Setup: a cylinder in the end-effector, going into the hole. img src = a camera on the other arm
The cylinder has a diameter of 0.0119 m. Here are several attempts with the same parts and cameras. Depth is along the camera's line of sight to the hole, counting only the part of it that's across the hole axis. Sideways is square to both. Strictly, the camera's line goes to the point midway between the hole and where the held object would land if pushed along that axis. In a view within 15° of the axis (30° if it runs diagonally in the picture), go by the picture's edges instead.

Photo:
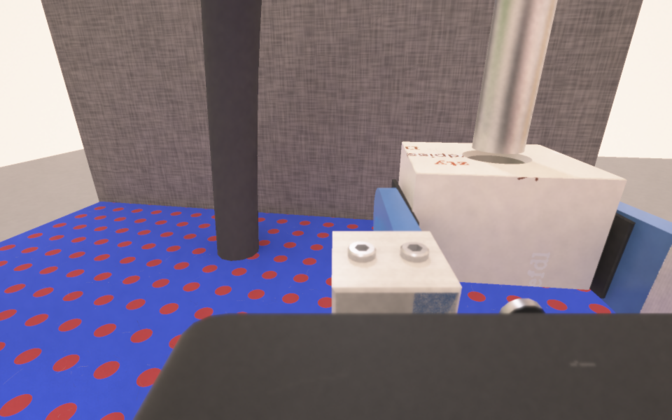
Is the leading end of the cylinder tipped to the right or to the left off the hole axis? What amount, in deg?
0 degrees
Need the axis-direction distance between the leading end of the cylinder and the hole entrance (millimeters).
1.9 mm

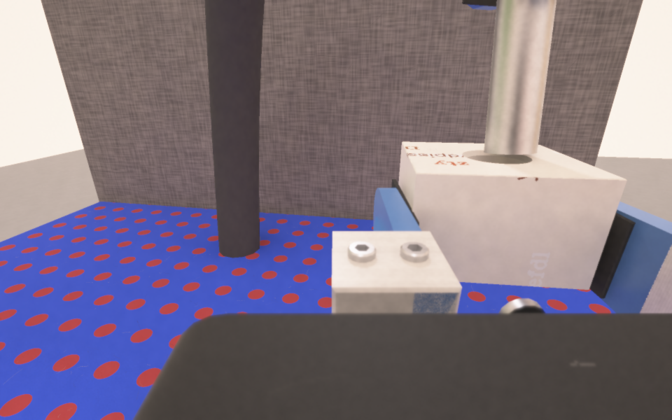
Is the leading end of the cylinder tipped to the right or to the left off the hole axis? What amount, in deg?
Right, 5 degrees
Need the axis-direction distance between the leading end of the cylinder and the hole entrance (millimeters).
0.9 mm

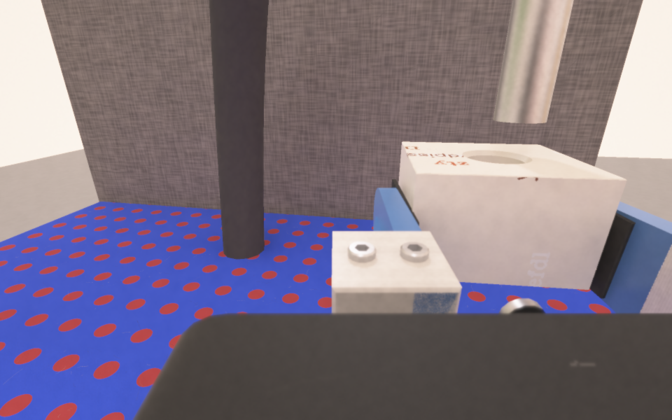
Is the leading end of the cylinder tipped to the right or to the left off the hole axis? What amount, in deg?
Right, 1 degree
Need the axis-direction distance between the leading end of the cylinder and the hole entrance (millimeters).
8.3 mm

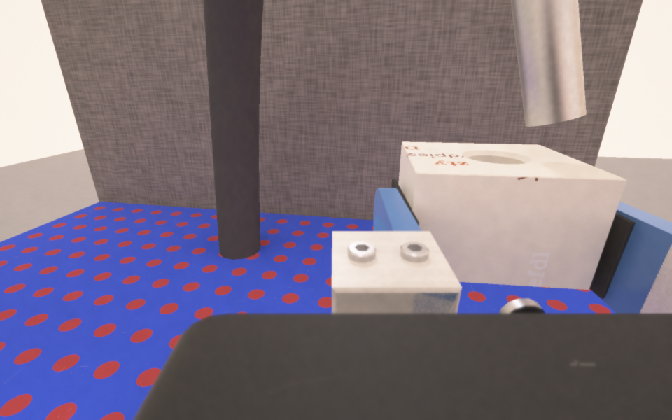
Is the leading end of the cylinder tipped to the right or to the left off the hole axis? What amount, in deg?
Right, 17 degrees
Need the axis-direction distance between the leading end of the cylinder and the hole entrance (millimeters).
9.2 mm

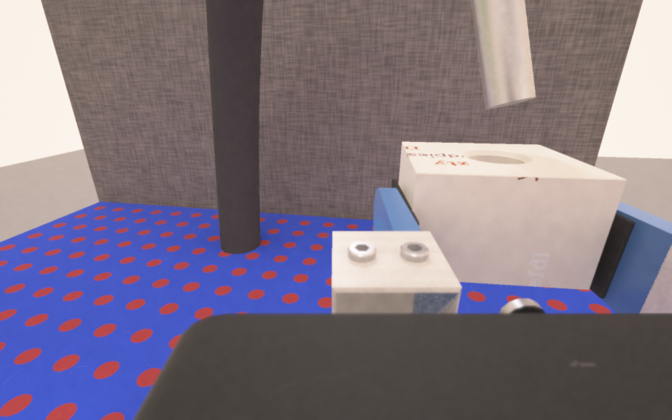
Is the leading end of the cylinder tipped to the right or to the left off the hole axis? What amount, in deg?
Right, 17 degrees
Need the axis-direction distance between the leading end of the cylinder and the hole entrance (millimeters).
12.0 mm

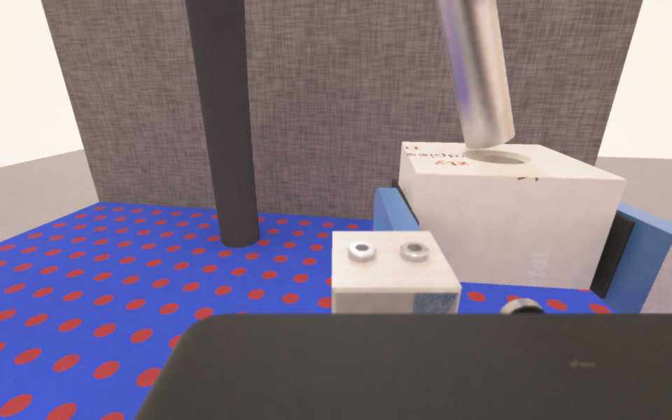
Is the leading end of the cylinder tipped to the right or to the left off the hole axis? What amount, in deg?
Right, 17 degrees
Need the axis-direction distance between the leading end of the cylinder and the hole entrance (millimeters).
3.4 mm

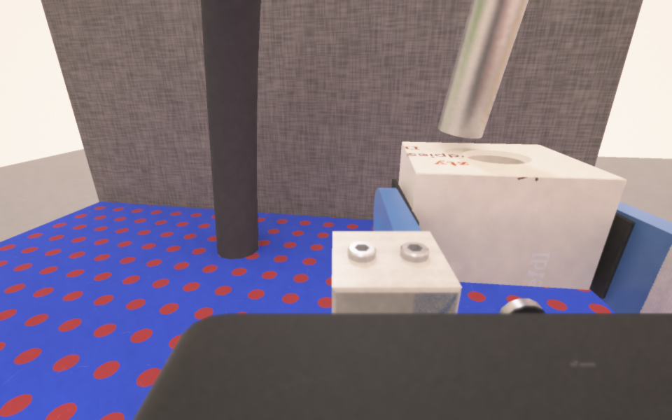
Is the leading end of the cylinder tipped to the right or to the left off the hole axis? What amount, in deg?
Left, 9 degrees
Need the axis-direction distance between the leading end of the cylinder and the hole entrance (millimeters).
4.5 mm

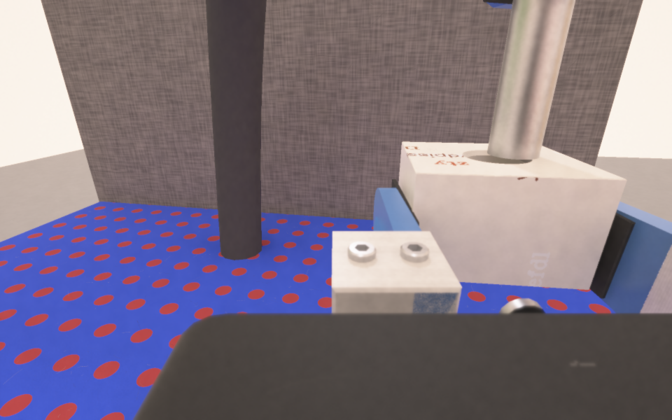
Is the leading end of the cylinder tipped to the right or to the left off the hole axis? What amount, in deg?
0 degrees
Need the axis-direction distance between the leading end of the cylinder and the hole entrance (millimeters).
0.2 mm
